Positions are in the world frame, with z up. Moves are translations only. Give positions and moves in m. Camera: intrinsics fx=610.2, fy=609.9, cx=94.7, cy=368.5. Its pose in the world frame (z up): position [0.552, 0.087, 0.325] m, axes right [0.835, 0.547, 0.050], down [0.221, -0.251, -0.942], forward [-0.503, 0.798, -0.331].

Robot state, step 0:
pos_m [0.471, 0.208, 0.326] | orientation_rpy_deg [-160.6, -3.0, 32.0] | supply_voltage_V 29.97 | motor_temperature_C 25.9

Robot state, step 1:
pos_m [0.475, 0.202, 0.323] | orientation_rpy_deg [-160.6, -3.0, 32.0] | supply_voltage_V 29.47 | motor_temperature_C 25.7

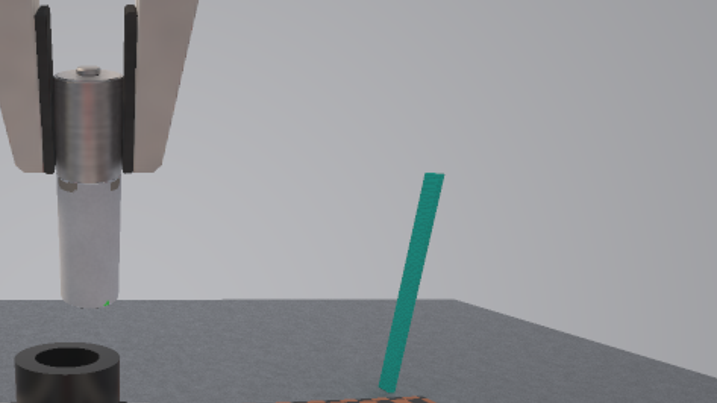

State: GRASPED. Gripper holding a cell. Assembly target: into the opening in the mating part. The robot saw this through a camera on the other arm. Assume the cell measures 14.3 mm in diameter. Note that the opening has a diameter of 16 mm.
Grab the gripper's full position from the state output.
[0.475, 0.202, 0.323]
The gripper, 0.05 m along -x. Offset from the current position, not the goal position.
[-0.050, 0.000, 0.000]
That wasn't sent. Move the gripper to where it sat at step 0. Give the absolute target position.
[0.471, 0.208, 0.326]
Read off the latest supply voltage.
29.47 V
